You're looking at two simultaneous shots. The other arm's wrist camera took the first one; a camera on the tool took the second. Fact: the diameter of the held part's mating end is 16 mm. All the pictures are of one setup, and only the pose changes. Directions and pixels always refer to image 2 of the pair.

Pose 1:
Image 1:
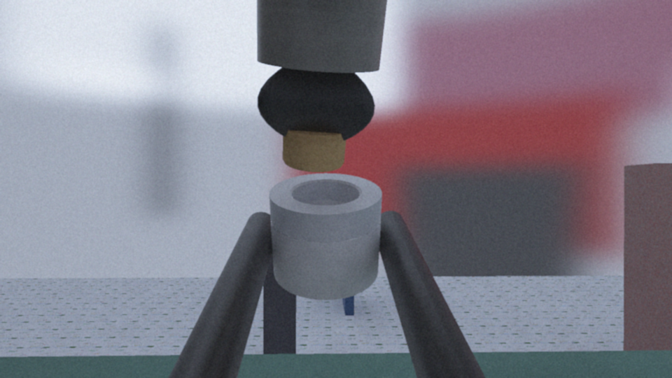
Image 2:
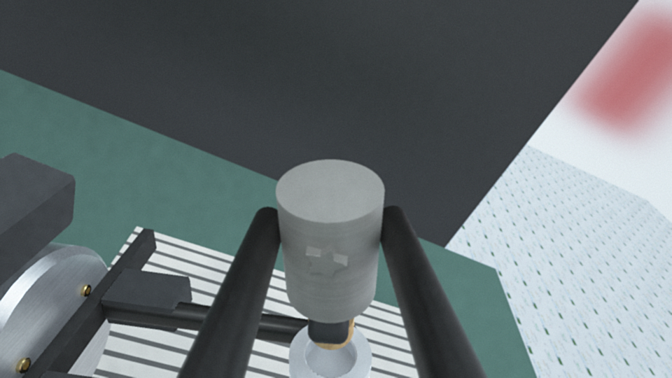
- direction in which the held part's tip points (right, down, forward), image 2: [0.00, 0.81, 0.58]

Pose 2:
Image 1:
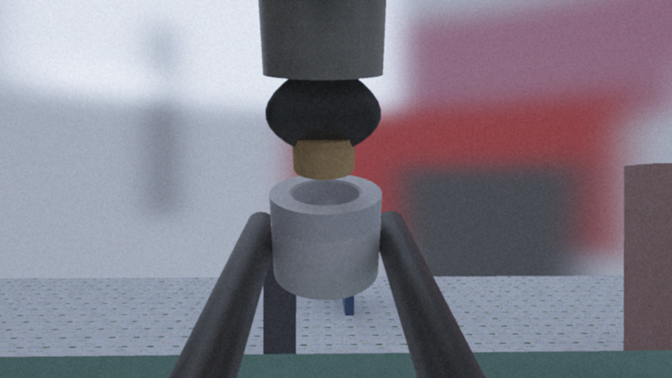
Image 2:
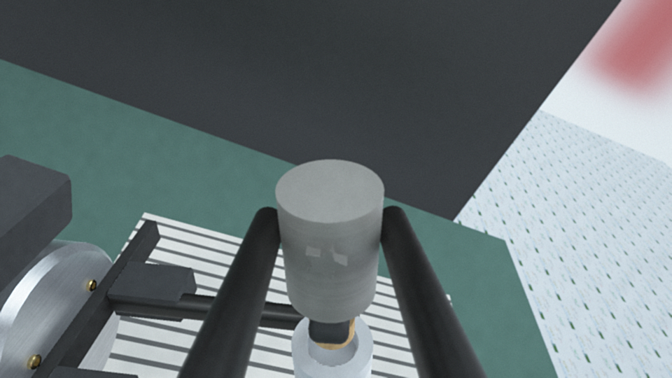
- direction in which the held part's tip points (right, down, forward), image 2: [0.01, 0.81, 0.58]

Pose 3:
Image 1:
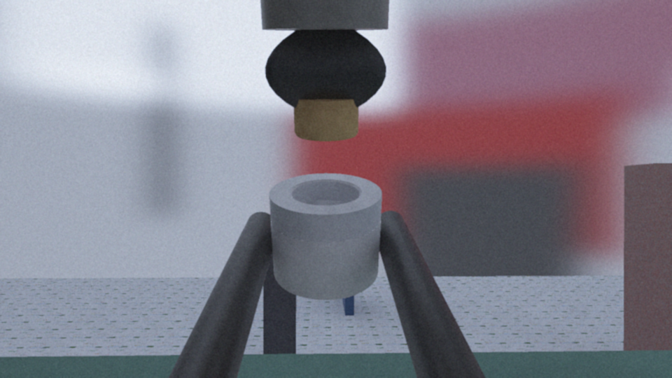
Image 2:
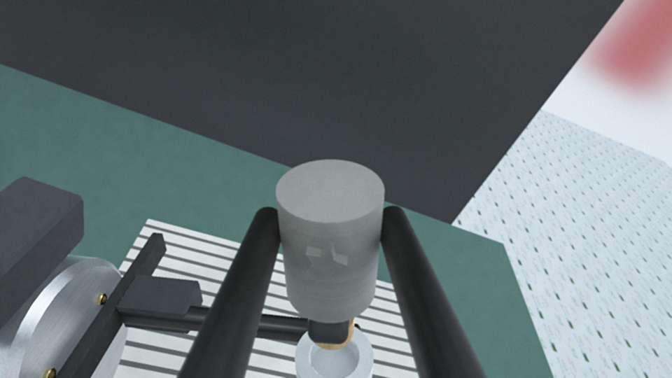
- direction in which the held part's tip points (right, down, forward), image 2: [0.00, 0.81, 0.58]

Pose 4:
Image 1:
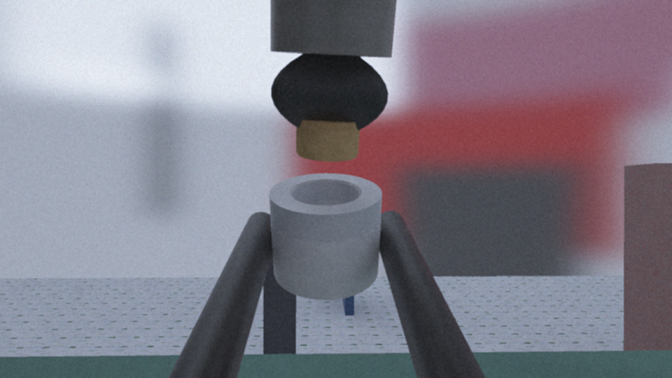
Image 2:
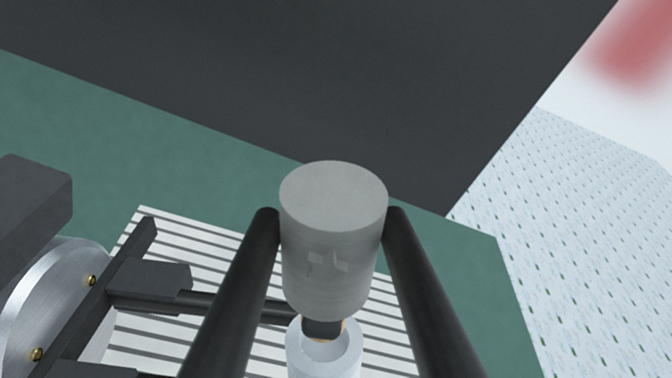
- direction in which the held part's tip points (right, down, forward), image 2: [-0.07, 0.76, 0.64]

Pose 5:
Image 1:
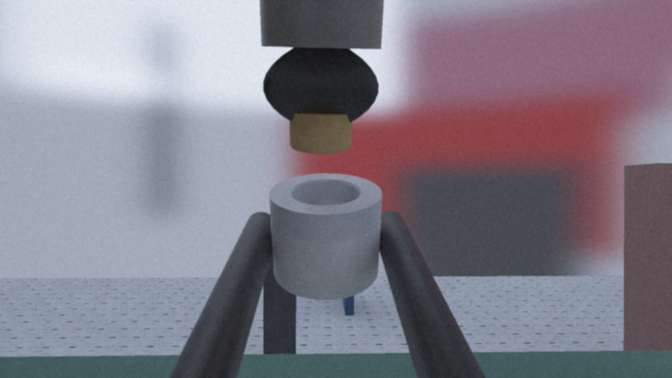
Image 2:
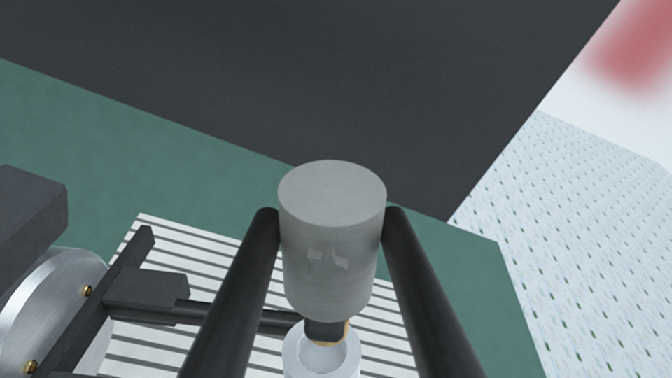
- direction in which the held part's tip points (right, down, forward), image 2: [-0.04, 0.79, 0.61]
